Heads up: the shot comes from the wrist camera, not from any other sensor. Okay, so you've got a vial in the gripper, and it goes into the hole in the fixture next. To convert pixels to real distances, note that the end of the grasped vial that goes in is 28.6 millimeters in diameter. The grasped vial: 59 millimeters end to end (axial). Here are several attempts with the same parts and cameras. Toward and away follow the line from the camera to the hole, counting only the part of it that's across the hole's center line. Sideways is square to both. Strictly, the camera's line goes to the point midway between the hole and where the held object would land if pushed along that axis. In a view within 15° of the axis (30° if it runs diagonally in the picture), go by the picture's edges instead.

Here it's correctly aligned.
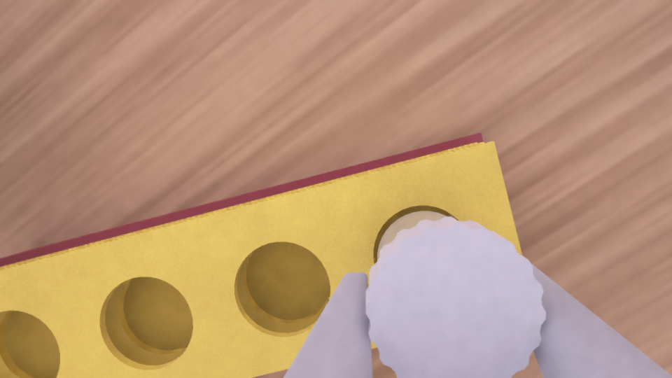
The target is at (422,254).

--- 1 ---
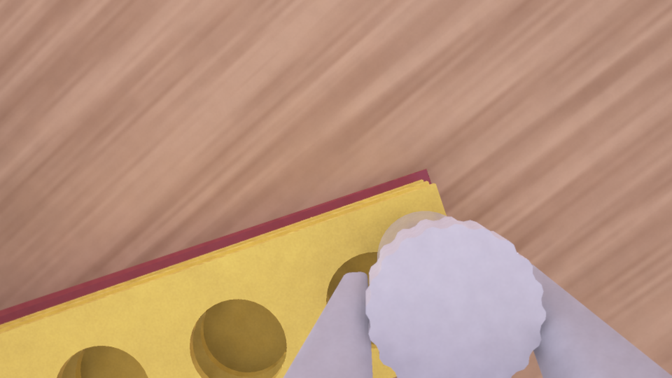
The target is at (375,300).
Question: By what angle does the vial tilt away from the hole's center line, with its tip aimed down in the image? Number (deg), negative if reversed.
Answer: -0.4

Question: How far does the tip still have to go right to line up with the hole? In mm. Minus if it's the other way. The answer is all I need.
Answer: -14.5

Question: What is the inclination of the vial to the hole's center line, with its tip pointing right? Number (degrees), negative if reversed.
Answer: 2.7

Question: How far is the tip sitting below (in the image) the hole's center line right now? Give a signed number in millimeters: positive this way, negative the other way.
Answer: -14.6

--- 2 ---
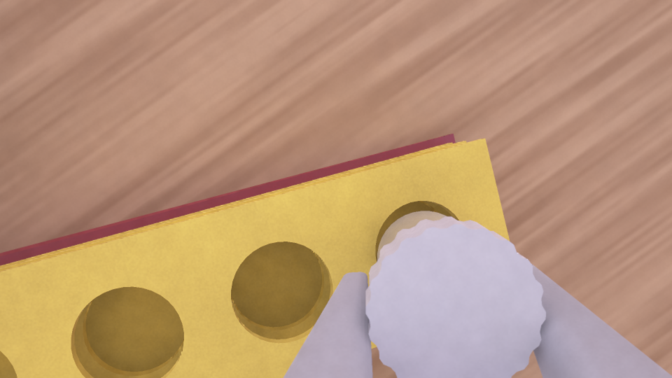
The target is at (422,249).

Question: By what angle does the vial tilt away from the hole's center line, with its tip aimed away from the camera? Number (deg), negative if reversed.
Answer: 12.8

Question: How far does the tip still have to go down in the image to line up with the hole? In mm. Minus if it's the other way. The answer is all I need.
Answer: -2.1

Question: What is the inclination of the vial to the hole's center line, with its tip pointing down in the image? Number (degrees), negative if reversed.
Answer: -7.5

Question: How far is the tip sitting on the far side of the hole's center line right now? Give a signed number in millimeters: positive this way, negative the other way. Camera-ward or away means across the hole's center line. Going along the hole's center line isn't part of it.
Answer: -1.3

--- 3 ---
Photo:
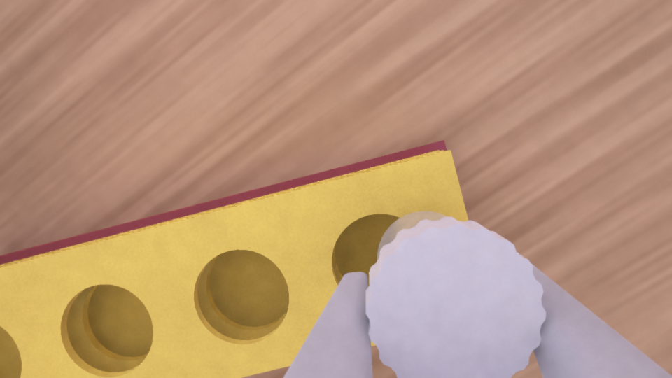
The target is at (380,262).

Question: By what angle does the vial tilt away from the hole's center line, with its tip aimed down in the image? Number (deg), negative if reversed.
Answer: 0.0

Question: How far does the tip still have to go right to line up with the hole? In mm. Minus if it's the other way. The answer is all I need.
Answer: -13.1

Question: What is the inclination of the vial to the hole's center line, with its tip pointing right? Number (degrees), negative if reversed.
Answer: 0.0

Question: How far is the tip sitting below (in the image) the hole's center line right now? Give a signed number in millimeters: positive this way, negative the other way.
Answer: -2.7

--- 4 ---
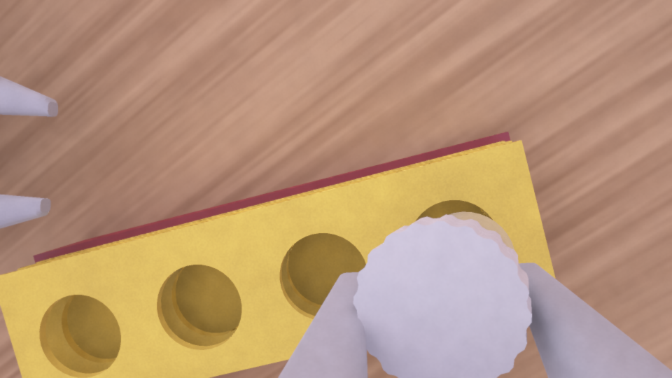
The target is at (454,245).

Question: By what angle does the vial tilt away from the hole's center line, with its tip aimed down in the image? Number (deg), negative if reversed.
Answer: 1.1

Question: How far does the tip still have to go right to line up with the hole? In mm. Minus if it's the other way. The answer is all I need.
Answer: -1.0

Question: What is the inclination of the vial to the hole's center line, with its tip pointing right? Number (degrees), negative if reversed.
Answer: 13.5

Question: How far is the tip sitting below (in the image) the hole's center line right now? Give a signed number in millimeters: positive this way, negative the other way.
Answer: 0.4

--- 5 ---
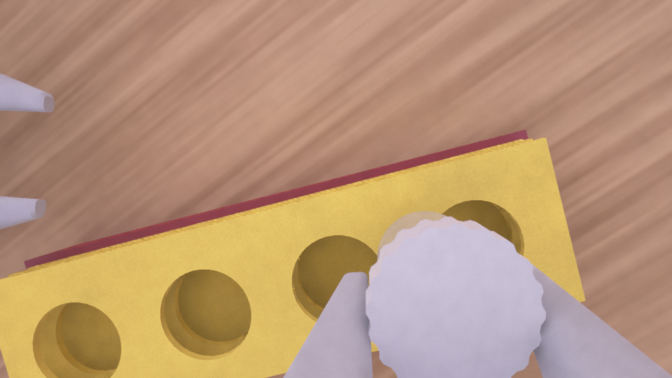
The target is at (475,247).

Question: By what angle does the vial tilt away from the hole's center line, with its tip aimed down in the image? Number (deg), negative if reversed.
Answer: 0.0

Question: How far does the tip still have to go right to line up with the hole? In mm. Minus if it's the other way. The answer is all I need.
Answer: 17.6

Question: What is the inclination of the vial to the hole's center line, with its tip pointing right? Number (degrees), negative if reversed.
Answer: 0.0

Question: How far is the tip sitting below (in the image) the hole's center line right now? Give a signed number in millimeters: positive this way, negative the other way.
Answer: 1.2

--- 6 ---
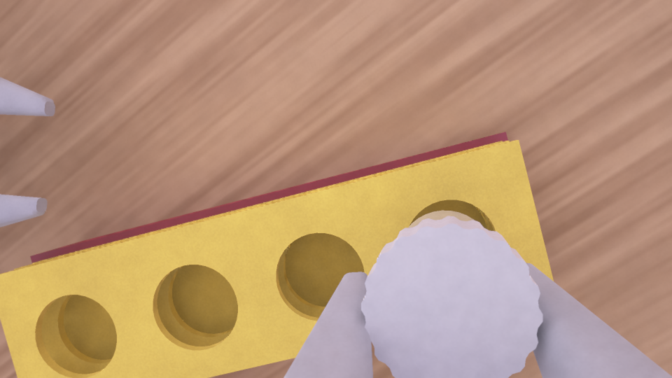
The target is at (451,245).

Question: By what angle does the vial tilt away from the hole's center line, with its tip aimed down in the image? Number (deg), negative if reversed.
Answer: -0.1

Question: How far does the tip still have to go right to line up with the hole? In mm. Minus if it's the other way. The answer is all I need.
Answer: 4.0

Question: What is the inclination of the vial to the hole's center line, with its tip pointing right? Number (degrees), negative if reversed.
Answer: 5.1

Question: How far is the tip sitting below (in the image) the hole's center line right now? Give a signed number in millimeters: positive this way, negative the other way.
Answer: 0.4

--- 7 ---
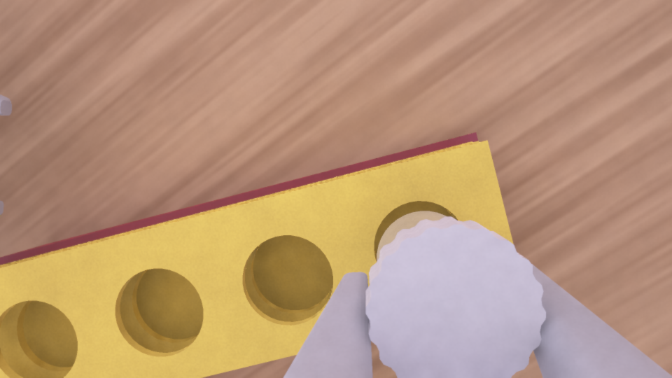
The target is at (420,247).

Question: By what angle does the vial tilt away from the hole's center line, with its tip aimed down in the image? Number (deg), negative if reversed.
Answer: 0.0

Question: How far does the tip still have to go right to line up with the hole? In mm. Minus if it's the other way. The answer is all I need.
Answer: 0.5

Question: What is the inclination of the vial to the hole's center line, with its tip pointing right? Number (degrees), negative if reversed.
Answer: -0.2

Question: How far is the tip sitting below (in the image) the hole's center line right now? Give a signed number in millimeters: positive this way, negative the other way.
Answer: 0.4
